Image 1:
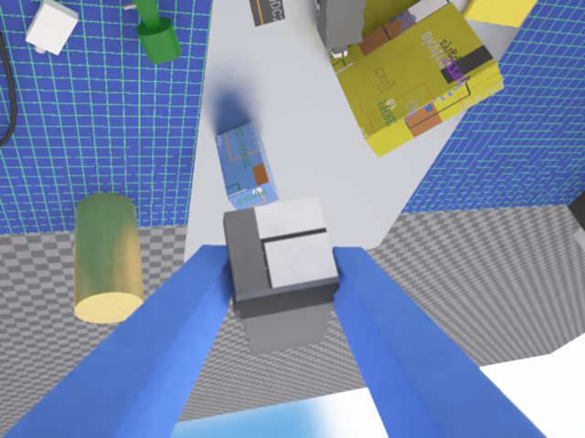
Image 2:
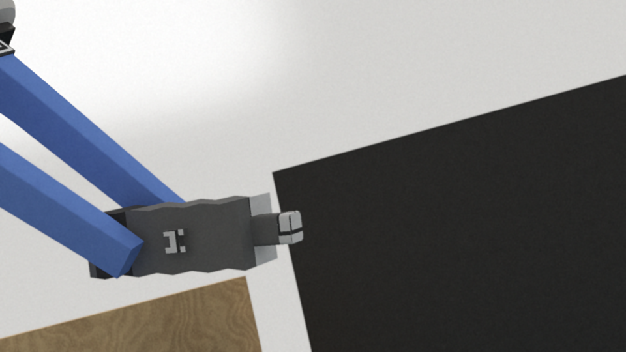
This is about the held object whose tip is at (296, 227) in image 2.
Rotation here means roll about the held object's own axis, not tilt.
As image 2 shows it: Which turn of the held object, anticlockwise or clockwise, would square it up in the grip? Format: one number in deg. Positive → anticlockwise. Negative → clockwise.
11

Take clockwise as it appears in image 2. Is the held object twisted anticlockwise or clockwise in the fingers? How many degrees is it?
Clockwise, 11°

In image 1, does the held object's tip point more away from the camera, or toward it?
Away

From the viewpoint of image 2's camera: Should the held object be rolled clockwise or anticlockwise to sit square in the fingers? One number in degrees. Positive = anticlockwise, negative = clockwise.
11
